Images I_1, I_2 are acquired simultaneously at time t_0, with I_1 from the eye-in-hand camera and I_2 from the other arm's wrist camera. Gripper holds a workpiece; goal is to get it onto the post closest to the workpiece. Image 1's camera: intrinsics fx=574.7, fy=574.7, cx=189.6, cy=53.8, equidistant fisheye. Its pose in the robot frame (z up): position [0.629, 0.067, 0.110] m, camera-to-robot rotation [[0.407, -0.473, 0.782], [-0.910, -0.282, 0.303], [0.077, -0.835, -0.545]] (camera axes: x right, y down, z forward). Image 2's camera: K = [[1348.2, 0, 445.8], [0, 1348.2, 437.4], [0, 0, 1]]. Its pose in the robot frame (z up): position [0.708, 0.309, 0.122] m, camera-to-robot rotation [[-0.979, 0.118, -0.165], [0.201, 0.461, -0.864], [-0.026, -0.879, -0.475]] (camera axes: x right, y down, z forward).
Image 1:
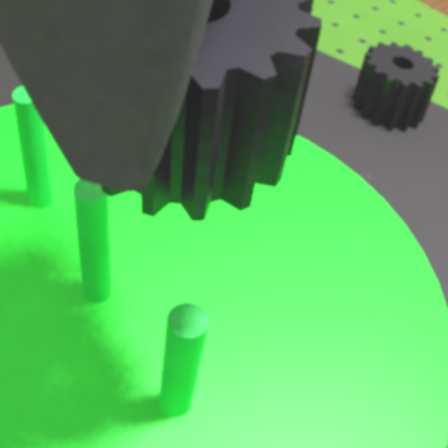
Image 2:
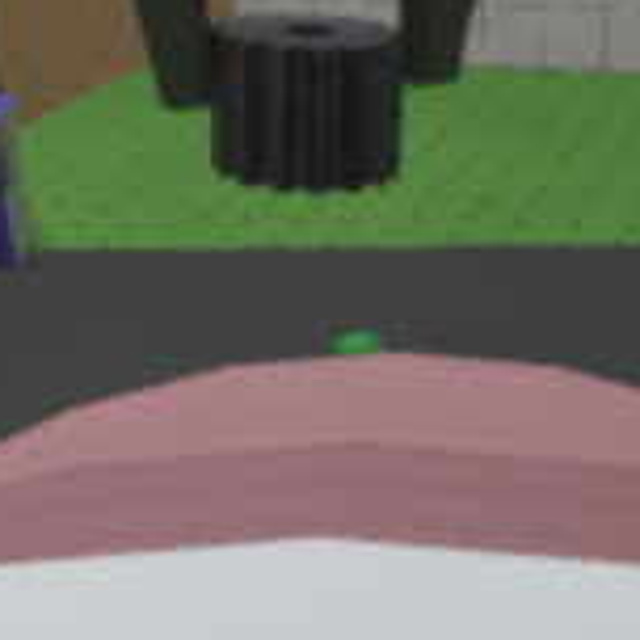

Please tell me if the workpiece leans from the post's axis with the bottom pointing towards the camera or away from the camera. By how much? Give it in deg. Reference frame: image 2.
1° towards

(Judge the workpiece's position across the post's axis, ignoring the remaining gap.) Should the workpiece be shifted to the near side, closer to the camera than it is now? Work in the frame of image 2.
No

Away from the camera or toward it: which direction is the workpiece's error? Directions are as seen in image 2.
Toward the camera.

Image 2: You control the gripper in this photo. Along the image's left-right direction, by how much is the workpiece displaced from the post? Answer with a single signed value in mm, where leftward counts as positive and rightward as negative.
+7.1 mm

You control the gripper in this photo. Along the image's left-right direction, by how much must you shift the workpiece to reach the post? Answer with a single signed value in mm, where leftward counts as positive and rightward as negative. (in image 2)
-7.1 mm
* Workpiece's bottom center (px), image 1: (185, 133)
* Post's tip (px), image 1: (187, 320)
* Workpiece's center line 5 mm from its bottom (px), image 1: (186, 108)
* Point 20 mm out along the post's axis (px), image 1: (197, 255)
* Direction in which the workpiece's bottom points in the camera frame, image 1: [-0.05, 0.79, 0.61]
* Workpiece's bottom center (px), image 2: (306, 168)
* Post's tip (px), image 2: (359, 343)
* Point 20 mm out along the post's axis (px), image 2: (353, 240)
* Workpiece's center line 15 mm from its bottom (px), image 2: (308, 77)
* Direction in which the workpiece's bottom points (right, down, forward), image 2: [-0.06, 0.89, 0.45]
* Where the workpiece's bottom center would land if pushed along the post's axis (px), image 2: (321, 362)
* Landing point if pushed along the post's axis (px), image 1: (171, 274)

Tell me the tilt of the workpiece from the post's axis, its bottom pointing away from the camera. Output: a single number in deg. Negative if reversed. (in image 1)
5

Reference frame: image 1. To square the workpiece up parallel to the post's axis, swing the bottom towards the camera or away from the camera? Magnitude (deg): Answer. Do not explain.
5° towards
